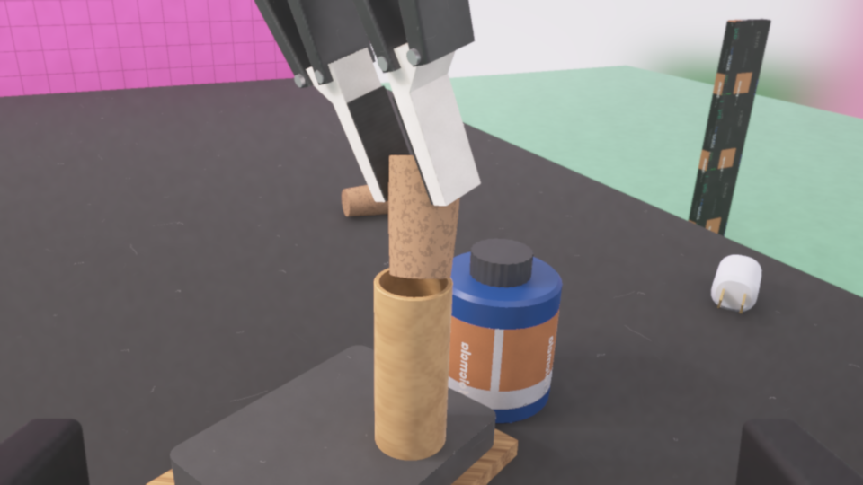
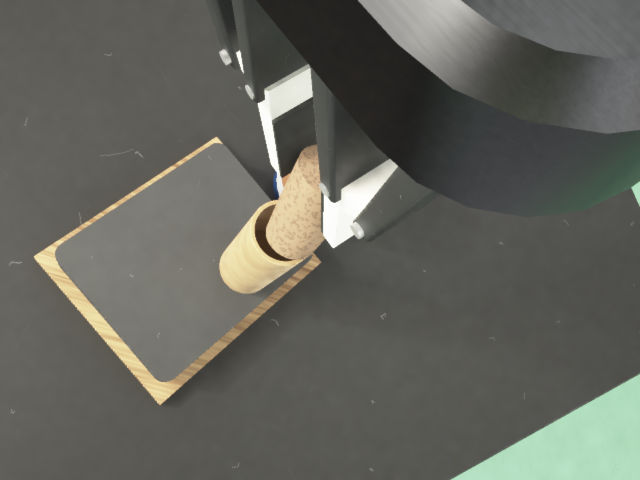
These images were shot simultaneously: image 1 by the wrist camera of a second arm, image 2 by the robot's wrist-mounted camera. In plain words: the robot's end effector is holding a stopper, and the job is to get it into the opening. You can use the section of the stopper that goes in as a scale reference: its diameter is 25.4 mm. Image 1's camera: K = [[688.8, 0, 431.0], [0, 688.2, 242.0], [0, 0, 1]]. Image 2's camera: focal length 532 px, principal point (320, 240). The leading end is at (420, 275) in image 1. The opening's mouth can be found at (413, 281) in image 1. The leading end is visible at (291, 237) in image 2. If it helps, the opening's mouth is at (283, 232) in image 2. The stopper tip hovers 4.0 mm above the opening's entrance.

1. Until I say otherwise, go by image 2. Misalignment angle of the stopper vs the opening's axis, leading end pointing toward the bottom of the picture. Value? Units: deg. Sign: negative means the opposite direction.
19.6
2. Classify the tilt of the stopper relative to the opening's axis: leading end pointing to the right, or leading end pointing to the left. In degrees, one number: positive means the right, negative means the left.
-4.1
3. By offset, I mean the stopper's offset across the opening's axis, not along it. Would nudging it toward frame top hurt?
No
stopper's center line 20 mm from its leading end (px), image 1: (423, 220)
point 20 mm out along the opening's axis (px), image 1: (414, 231)
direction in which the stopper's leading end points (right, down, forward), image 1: [-0.05, 1.00, 0.07]
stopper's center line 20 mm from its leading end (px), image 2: (308, 209)
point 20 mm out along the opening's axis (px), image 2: (298, 218)
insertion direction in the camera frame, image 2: [-0.35, 0.26, 0.90]
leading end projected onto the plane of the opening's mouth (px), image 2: (288, 239)
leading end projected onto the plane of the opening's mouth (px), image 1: (420, 284)
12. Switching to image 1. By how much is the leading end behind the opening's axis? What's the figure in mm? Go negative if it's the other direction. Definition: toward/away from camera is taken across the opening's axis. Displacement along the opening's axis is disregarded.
-2.9
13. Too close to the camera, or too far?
Too close.
